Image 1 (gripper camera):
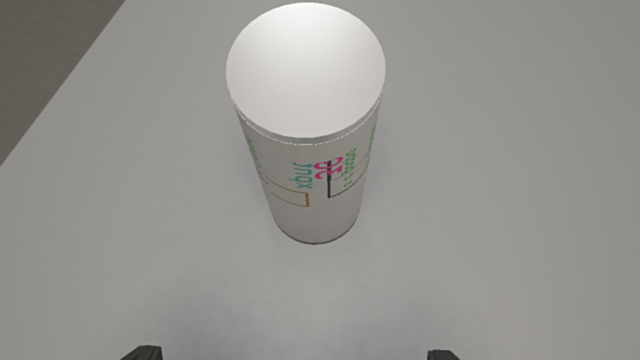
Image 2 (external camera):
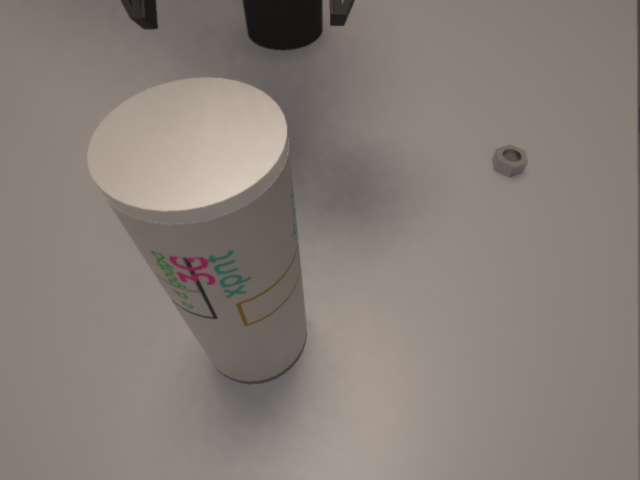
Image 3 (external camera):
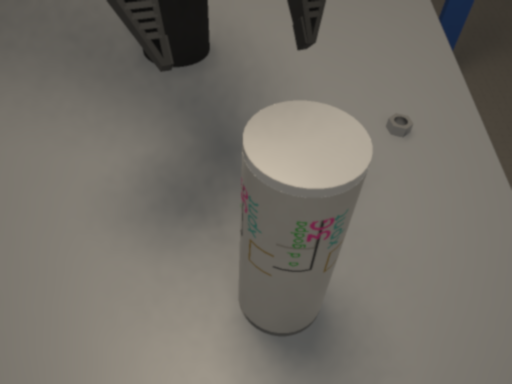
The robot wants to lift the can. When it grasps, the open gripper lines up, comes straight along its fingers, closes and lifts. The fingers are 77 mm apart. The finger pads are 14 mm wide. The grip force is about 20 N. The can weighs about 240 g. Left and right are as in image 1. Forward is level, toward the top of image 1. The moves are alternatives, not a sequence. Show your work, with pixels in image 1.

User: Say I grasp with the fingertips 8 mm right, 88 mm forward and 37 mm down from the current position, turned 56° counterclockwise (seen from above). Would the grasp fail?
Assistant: Open fingertips: (268, 220) and (370, 86)
Their height above the table: 80 mm
Way in: clear.
The fingers overlap it by 34 mm from their tips.
Width at the pads: 51 mm
Once gripped, the pads press on it about 5° from head-on.
Weight: about 240 g
Center of mass: (311, 151)
The pads can hold that.
Answer: No.

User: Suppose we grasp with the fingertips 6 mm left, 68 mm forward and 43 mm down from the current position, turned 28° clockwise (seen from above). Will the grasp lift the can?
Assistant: Open fingertips: (215, 158) and (370, 240)
Their height above the table: 74 mm
Way in: clear.
The fingers overlap it by 7 mm from their tips.
They meet a corner or a slope.
That's too steep for friction to hold.
Answer: No.

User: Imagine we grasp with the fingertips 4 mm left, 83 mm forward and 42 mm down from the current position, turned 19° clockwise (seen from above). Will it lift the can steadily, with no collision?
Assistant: Open fingertips: (213, 138) and (378, 193)
Their height above the table: 75 mm
Way in: clear.
The fingers overlap it by 27 mm from their tips.
Width at the pads: 49 mm
Once gripped, the pads press on it about 20° from head-on.
Weight: about 240 g
Center of mass: (311, 151)
The pads can hold that.
Answer: Yes.

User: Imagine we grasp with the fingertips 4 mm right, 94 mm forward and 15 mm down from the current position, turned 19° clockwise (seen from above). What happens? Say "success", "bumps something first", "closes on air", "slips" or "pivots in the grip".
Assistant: Open fingertips: (221, 83) and (405, 140)
Their height above the table: 102 mm
Way in: clear.
The fingers overlap it by 43 mm from their tips.
Width at the pads: 52 mm
Once gripped, the pads press on it head-on.
Weight: about 240 g
Center of mass: (311, 151)
The pads can hold that.
Answer: success

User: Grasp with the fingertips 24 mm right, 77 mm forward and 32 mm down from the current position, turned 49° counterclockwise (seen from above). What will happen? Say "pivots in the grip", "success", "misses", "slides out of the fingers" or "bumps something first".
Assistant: Open fingertips: (296, 235) and (417, 106)
Their height above the table: 85 mm
Way in: clear.
The fingers overlap it by 8 mm from their tips.
They meet a corner or a slope.
That's too steep for friction to hold.
Answer: slides out of the fingers
